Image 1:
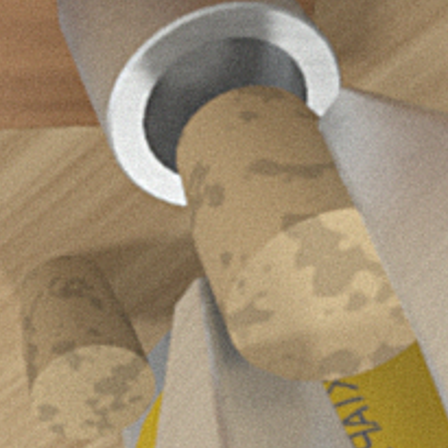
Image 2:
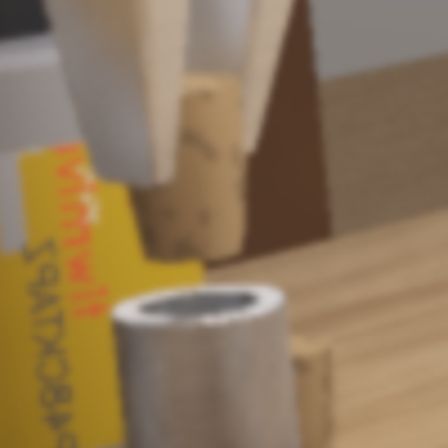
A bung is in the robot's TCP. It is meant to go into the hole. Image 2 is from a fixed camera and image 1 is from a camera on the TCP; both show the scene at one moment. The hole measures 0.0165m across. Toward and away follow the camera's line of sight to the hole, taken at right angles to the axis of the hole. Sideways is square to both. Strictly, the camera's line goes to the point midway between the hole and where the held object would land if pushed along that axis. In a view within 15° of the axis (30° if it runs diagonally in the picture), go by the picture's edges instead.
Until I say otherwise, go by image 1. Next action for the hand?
It's lined up and straight, so push it straight in.
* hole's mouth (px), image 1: [224, 111]
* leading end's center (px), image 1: [246, 147]
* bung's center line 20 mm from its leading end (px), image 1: [321, 273]
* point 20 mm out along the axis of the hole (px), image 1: [292, 225]
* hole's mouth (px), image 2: [198, 303]
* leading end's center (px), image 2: [193, 253]
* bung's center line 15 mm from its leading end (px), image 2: [182, 145]
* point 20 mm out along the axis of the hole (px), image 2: [183, 159]
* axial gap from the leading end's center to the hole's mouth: 7.0 mm
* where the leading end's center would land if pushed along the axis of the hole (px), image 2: [198, 303]
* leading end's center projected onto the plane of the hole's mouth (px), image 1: [224, 111]
